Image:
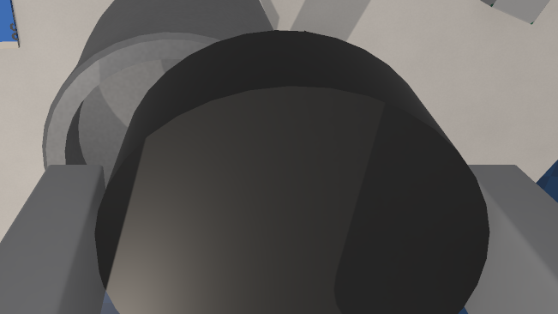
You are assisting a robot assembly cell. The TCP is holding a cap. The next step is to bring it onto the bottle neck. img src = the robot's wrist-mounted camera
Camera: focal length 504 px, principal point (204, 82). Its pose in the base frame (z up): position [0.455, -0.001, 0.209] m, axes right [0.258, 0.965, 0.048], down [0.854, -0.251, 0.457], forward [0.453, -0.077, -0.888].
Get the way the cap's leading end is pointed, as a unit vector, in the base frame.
[0.06, 0.08, -1.00]
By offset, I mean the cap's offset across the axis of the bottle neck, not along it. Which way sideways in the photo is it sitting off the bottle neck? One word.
right
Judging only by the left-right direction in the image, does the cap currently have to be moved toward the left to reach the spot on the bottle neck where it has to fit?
Yes
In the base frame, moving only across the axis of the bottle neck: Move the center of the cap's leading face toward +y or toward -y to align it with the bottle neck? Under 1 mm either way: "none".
-y
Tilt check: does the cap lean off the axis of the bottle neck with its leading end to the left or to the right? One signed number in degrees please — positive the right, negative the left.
3
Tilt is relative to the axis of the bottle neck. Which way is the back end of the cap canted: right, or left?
It's canted left.
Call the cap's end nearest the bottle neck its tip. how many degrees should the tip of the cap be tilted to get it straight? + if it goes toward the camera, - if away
-4°
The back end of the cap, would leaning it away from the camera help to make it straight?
No
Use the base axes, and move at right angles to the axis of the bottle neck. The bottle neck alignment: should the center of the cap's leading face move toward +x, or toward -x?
-x
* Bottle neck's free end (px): (174, 162)
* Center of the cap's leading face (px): (274, 175)
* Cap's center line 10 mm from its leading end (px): (280, 214)
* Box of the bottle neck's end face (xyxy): [47, 39, 302, 265]
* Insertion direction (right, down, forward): [0.00, -0.35, 0.94]
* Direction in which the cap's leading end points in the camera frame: [0.05, -0.42, 0.90]
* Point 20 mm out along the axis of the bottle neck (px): (166, 234)
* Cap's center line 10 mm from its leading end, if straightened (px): (283, 210)
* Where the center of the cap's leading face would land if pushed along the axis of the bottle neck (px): (271, 162)
